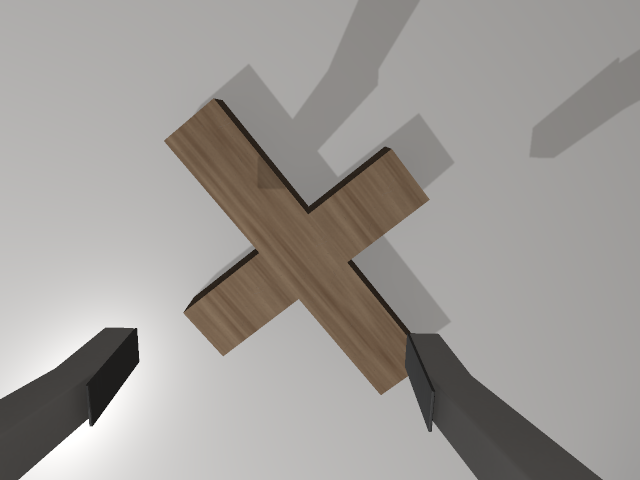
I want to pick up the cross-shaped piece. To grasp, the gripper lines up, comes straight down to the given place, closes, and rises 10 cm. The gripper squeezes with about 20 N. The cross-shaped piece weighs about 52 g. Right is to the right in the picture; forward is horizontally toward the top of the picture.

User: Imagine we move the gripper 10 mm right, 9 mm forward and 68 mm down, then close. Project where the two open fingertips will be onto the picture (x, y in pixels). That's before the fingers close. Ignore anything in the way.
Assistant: (219, 249) and (400, 253)

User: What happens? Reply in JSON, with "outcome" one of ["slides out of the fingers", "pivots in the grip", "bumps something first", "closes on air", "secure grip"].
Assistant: {"outcome": "secure grip"}
